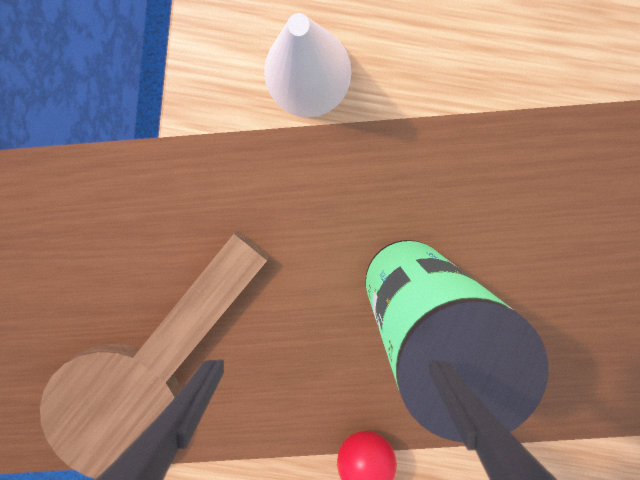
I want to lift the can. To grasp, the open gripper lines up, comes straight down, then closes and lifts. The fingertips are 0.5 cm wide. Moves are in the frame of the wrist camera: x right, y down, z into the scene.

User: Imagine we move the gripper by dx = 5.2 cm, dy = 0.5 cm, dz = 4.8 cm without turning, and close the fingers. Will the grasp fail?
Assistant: No.

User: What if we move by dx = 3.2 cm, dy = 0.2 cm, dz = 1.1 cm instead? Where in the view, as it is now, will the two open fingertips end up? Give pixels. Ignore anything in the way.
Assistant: (326, 363) and (516, 364)

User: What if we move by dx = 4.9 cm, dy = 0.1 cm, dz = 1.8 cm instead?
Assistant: (373, 354) and (555, 354)

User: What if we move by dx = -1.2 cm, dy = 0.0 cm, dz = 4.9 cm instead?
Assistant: (219, 333) and (371, 333)

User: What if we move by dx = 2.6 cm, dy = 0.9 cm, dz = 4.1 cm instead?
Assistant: (311, 359) and (469, 359)

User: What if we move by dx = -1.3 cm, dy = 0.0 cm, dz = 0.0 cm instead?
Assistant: (184, 365) and (388, 366)

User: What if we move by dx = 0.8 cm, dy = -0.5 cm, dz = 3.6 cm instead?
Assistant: (263, 327) and (426, 327)

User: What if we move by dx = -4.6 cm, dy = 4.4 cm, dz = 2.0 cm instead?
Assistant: (108, 473) and (287, 474)

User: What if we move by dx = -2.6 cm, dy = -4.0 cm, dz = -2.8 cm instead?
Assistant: (100, 238) and (353, 238)
